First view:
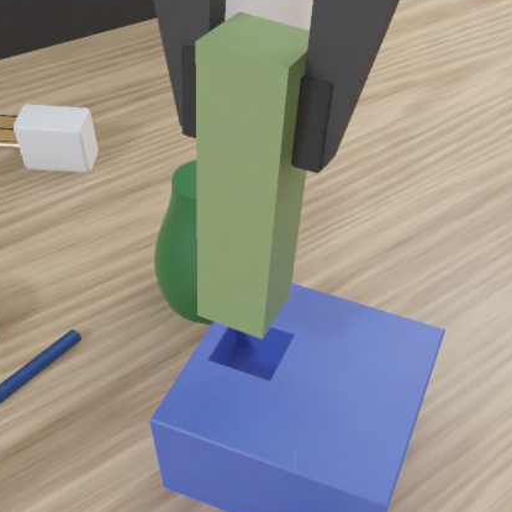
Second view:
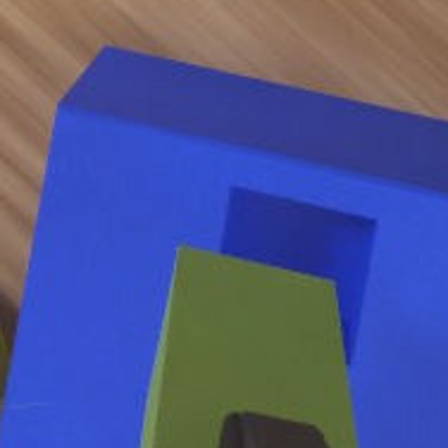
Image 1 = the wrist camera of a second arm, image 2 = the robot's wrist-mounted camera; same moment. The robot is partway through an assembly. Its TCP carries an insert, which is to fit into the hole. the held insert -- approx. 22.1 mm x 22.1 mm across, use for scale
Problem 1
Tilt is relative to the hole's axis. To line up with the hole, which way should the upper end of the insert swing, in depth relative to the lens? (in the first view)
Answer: Toward the lens
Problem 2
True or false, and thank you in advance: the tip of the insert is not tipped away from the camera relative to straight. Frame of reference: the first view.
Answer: True
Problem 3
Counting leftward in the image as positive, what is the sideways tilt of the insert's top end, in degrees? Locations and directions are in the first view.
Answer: -3°
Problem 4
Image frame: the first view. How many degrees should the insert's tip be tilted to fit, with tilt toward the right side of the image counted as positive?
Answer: 3°
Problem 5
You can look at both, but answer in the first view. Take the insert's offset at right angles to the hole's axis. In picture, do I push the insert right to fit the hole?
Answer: Yes
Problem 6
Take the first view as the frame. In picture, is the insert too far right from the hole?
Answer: No
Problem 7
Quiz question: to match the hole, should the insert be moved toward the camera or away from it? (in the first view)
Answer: Away from it
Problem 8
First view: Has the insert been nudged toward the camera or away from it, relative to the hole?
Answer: Toward it
